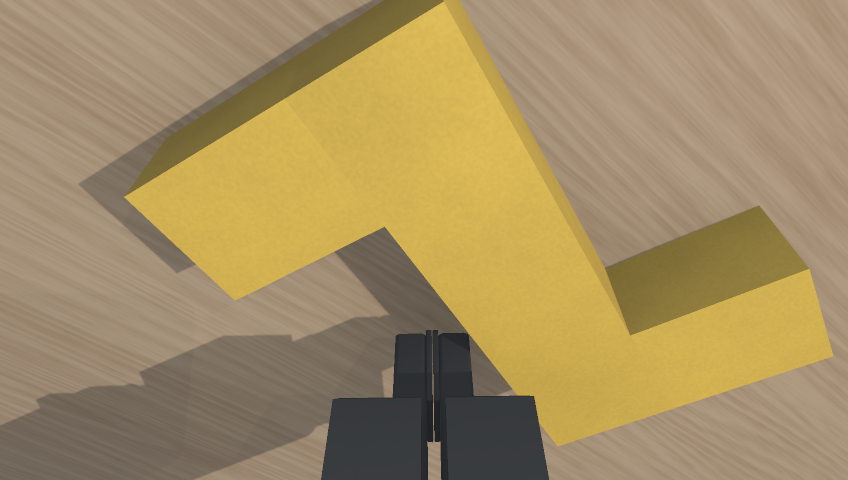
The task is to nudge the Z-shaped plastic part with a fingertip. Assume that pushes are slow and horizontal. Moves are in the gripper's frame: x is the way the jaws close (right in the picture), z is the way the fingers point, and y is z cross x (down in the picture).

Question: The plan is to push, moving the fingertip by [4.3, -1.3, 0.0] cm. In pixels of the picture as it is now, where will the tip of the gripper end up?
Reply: [626, 309]

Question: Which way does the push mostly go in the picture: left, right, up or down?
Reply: right

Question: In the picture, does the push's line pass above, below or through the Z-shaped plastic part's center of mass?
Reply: Below it

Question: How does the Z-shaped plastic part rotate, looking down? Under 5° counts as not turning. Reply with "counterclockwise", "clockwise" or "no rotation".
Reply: counterclockwise
